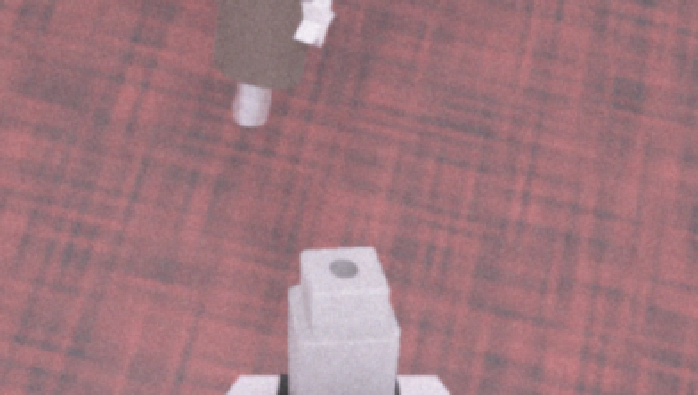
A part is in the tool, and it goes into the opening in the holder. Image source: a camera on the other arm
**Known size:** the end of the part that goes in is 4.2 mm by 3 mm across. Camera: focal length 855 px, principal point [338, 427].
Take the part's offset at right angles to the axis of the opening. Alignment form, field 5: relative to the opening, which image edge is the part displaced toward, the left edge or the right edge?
Left edge

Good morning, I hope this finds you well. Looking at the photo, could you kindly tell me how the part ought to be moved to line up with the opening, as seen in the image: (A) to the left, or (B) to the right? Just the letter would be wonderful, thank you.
B

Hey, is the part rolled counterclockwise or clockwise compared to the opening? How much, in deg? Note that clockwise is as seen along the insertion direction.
30° clockwise

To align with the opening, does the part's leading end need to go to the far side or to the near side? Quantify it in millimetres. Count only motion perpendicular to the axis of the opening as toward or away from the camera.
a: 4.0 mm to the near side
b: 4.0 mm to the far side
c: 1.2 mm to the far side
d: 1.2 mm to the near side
b

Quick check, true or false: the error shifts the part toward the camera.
True

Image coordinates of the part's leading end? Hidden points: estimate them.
[249, 118]

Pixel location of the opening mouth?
[343, 268]

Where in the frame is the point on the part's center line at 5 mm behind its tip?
[258, 65]

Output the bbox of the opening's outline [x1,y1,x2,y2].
[329, 258, 358, 278]

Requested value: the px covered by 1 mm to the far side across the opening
4.5

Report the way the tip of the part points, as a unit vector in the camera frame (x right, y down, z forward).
[-0.22, 0.73, 0.65]

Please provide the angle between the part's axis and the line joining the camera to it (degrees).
68

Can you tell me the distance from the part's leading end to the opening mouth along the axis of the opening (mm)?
18.6

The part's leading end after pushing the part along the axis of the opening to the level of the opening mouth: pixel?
[256, 286]

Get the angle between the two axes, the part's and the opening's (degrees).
11
